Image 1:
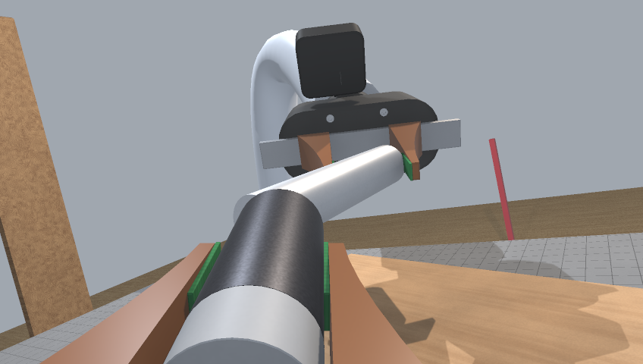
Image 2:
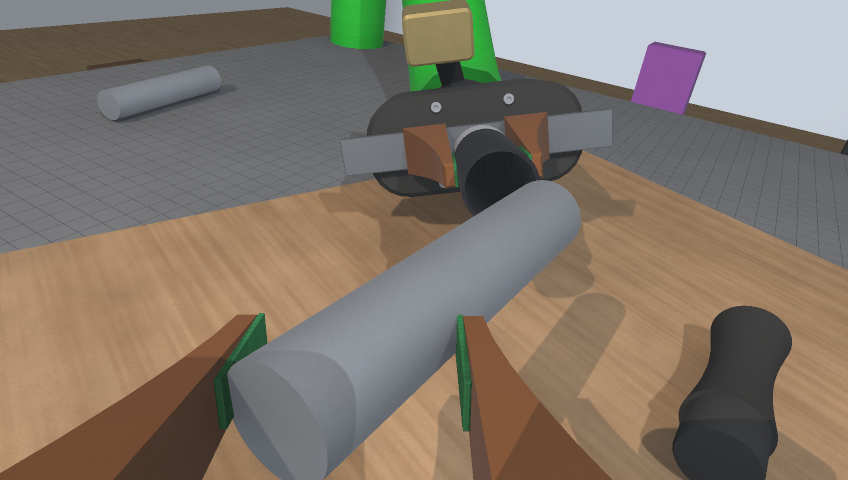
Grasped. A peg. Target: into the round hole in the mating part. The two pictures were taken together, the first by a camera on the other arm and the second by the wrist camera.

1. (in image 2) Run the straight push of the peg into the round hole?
No. Swing the peg's tail end 33.2 deg right and 4.6 deg up in the image, pivoting on its leading end. Move the peg 10.7 mm left and 4.6 mm up in the image. Then push it straight in.

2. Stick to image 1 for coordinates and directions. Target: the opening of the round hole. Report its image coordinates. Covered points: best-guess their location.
(280, 229)

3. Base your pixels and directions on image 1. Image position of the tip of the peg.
(255, 224)

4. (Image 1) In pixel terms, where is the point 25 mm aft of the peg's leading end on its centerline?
(300, 204)

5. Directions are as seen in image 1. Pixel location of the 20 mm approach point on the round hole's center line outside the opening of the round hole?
(286, 205)

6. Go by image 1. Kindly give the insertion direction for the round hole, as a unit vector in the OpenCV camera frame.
[0.00, 0.30, -0.96]

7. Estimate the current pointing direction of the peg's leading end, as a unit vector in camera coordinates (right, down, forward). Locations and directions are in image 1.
[-0.55, 0.23, -0.80]

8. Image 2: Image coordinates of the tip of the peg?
(544, 215)

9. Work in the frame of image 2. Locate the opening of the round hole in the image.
(500, 187)

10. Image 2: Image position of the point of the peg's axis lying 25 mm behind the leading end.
(506, 245)

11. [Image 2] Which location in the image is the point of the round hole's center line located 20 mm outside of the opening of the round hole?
(509, 202)

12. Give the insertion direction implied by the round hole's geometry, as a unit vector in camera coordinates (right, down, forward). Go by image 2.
[0.01, -0.30, 0.95]

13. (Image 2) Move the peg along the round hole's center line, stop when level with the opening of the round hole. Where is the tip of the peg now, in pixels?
(533, 201)

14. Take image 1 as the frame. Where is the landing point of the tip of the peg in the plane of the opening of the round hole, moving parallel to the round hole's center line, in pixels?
(247, 247)
